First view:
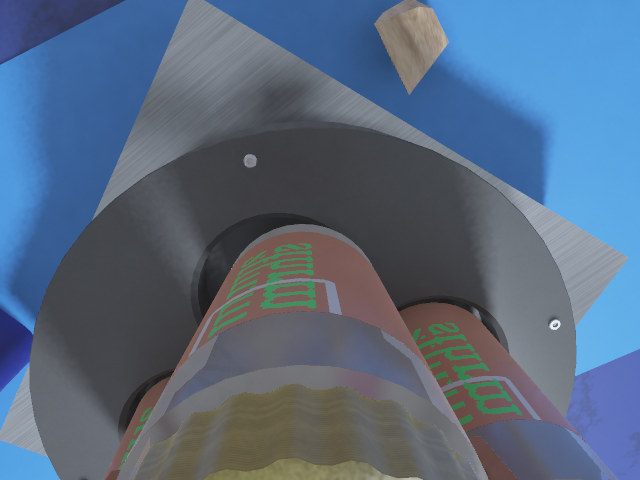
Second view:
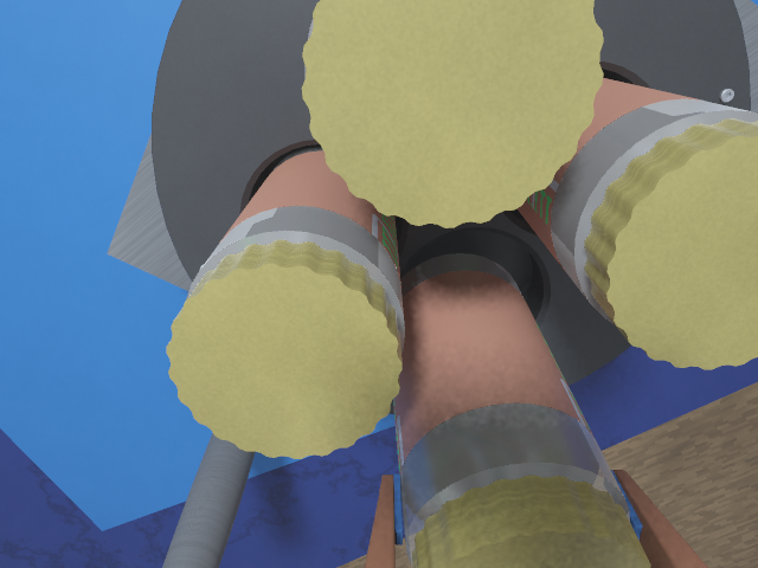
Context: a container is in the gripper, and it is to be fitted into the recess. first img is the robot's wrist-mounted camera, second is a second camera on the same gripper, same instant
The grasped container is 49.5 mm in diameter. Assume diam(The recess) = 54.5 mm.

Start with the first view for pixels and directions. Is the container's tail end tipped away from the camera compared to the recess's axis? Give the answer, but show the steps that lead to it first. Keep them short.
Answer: Leading end at (302, 297)
50 mm back along its center line: (303, 376)
If it were straight, that would be at (311, 394)
The difference has a component of 17.4 px towards the camera
At about 3.92 px/mm, that's 17.4 / 3.92 = 4.4 mm
Its tail end leans asin(4.4 / 50) = 5° that way, so its leading end points away from the camera
Answer: No

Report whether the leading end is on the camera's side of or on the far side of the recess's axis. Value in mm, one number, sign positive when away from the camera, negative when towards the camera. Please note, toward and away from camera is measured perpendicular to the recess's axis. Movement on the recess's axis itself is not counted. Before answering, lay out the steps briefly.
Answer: The first view: leading end at (302, 297), recess at (279, 297)
The second view: leading end at (452, 310), recess at (471, 301)
Let g be the gap along the axis, d the offset away from the first view's camera, and s the offset to the right in the first view
s ≈ 7.6 mm
In the first view it looks -0.2 mm out along the axis: 0.42 g + 0.9 d - 0.05 s = -0.2
In the second view it looks 1.0 mm out along the axis: 0.49 g - 0.82 d - 0.3 s = 1.0
Solving: g = 3.9 mm, d = -1.6 mm
Answer: -1.6

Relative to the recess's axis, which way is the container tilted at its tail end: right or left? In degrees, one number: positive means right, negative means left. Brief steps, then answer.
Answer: Leading end at (302, 297)
50 mm back along its center line: (303, 376)
If it were straight, that would be at (311, 394)
The difference has a component of 7.9 px left
At about 4.59 px/mm, that's 7.9 / 4.59 = 1.7 mm
Its tail end leans asin(1.7 / 50) = 2° that way, so its leading end points right
Answer: -2

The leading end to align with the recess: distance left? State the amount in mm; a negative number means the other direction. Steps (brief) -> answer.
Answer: Leading end at (302, 297), recess at (279, 297)
Gap along the axis ≈ 4.0 mm
Pushed straight in, it lands at (302, 292)
Its miss has a component of 22.8 px right
Scale that way ≈ 3.0 px/mm
Offset = 22.8 / 3.0 = 7.6 mm
Answer: 7.6
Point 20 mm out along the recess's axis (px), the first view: (279, 326)
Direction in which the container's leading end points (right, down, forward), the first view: [-0.04, -0.22, 0.98]
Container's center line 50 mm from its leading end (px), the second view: (479, 407)
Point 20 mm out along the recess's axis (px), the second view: (481, 328)
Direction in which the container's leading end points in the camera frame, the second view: [-0.04, -0.51, 0.86]
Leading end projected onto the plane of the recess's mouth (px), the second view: (451, 305)

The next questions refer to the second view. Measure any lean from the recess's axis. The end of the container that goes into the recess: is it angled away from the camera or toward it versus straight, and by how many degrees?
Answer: Toward the camera, 5°

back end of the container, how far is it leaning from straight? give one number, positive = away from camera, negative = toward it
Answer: +5°
